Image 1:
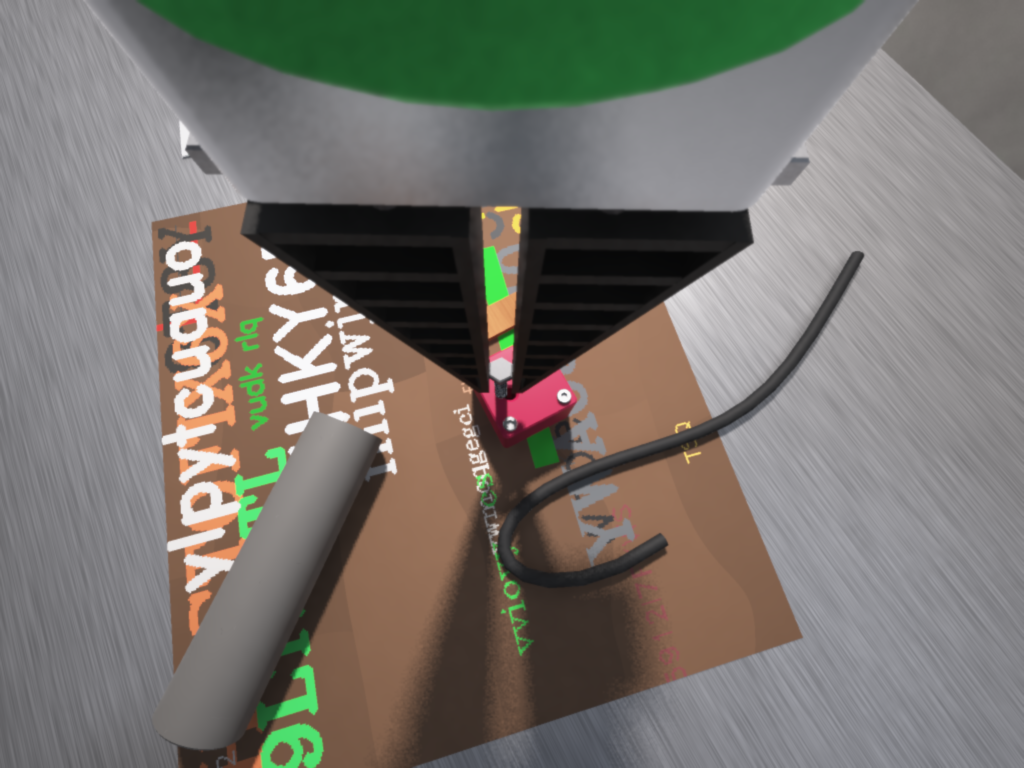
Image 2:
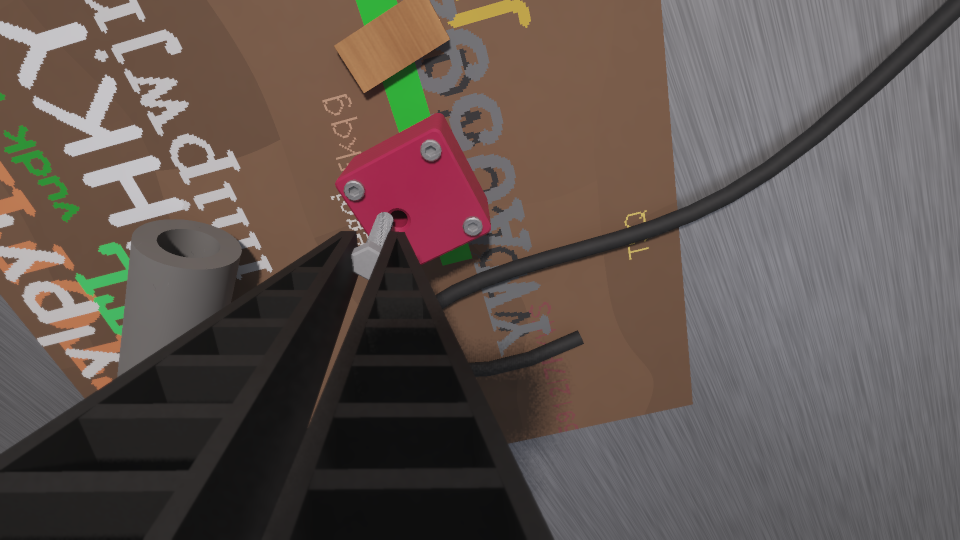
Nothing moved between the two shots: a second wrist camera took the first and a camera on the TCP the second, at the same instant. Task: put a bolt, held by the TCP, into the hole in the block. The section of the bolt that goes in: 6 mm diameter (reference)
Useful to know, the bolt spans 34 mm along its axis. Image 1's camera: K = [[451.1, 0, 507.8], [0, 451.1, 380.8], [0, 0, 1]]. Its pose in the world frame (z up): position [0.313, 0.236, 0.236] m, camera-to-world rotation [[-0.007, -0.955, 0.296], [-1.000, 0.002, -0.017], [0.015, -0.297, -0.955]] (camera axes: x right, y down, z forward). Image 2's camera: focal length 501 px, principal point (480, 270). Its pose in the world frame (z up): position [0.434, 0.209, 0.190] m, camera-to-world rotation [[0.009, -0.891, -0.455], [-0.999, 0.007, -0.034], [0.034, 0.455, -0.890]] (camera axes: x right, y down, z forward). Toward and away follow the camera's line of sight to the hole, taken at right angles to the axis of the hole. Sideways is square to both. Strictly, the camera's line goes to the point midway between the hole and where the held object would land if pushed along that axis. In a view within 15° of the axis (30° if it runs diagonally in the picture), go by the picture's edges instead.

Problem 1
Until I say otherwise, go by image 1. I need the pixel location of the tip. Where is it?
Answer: (500, 392)

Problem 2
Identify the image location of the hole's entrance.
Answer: (510, 393)

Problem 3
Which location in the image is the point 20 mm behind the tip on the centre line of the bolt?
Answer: (500, 380)

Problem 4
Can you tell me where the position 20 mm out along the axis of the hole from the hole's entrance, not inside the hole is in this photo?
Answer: (510, 380)

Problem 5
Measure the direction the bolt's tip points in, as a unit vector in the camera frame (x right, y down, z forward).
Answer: [-0.02, 0.30, 0.95]

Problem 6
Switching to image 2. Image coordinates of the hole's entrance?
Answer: (398, 220)

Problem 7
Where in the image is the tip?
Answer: (385, 219)

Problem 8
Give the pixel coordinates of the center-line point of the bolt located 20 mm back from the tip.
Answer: (376, 243)

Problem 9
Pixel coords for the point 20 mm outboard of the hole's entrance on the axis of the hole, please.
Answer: (390, 244)

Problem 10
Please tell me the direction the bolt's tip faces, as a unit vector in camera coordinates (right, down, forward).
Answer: [-0.03, -0.45, 0.89]

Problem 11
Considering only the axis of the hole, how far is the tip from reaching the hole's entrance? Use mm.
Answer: 0.2 mm

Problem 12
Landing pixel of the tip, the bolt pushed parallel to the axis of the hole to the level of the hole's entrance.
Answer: (385, 219)

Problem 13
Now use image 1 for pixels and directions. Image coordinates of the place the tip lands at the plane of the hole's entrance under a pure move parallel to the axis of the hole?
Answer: (500, 392)

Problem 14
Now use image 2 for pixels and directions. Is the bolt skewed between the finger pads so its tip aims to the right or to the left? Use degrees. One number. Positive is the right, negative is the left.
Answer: 0

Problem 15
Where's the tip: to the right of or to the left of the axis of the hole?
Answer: left

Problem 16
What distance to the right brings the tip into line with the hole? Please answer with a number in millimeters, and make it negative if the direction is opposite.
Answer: 4.2
